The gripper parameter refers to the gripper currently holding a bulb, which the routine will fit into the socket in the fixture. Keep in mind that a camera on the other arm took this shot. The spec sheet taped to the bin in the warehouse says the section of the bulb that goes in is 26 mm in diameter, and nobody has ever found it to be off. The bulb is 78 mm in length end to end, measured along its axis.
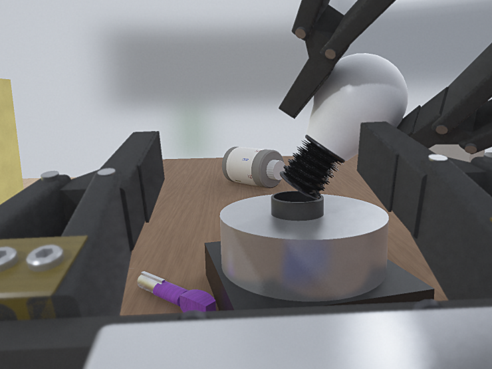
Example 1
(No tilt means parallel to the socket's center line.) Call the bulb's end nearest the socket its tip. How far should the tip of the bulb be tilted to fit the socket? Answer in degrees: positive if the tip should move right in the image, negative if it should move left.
+35°

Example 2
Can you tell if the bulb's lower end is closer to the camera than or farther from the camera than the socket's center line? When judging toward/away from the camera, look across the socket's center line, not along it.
closer
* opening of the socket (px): (297, 196)
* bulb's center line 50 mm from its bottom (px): (353, 108)
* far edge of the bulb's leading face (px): (297, 182)
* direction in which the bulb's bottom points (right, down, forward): [-0.55, 0.82, 0.19]
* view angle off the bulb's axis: 82°
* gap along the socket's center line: 8.0 mm
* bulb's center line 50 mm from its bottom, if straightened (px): (297, 92)
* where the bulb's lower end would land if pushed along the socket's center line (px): (297, 200)
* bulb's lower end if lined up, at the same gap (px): (297, 182)
